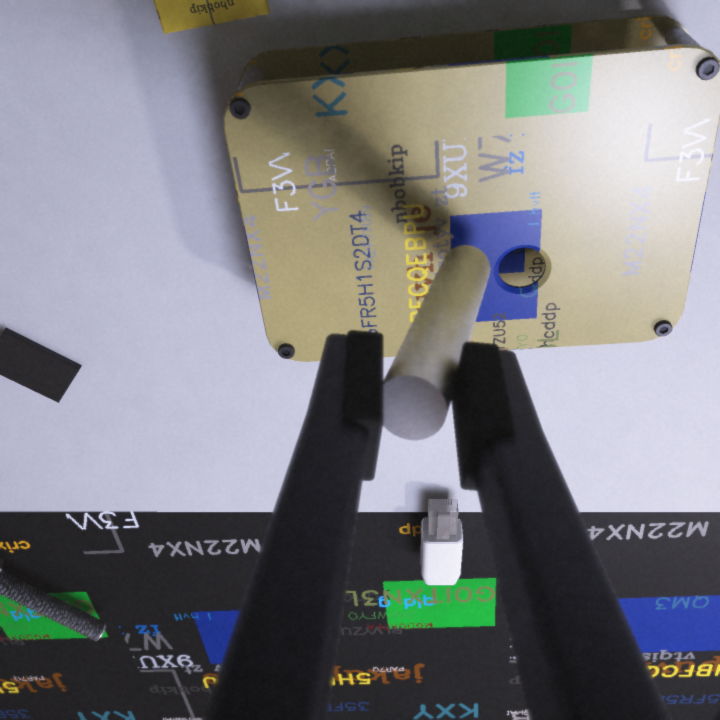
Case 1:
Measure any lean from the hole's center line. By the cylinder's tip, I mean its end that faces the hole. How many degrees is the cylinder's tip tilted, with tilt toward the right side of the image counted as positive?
8.5°
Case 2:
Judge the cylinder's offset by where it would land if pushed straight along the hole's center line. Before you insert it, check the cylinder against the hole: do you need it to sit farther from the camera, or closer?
Farther
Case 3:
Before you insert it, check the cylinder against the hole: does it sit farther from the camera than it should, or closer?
Closer
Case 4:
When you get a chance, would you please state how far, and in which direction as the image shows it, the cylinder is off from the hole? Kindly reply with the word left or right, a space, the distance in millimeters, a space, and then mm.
left 15 mm
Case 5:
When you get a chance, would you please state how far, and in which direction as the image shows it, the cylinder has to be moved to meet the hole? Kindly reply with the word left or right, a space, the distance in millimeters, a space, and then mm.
right 15 mm
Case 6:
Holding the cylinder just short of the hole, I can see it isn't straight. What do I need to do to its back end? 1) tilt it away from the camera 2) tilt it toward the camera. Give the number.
1
